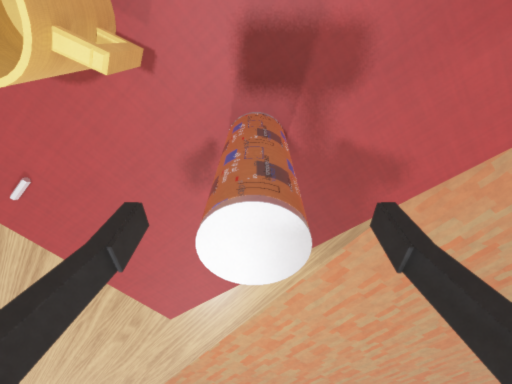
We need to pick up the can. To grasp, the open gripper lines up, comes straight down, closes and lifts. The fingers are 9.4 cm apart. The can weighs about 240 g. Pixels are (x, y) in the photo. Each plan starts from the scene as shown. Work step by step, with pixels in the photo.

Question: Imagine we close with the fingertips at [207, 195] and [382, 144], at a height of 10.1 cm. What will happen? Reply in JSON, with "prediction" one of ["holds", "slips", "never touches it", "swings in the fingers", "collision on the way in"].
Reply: Way in: a finger hits the can at [197, 246].
Answer: {"prediction": "collision on the way in"}

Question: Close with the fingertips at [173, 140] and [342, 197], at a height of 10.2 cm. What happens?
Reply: Way in: clear.
The fingers overlap it by 3.2 cm from their tips.
They meet a corner or a slope.
That's too steep for friction to hold.
Answer: It slips out as the fingers close.

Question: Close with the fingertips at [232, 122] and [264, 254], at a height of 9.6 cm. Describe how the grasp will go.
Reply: Way in: clear.
The fingers overlap it by 3.8 cm from their tips.
Width at the pads: 5.2 cm
Once gripped, the pads press on it head-on.
Weight: about 240 g
Center of mass: [255, 176], 0.2 cm horizontally from the middle of where it's gripped
The pads can hold that.
Answer: It's held firmly, and lifts cleanly.
